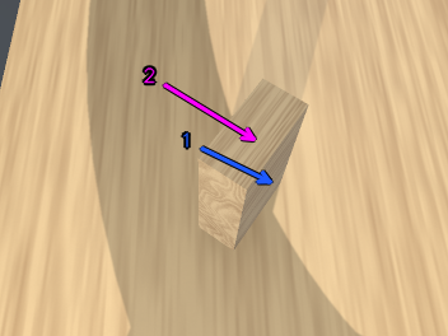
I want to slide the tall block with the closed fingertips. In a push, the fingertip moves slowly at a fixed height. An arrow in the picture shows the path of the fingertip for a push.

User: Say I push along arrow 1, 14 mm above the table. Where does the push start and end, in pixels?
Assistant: From [202, 148] to [269, 181]

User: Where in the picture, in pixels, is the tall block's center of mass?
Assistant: [246, 173]

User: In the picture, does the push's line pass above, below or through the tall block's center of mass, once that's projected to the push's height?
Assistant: Above it

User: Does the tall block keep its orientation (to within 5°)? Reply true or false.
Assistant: false
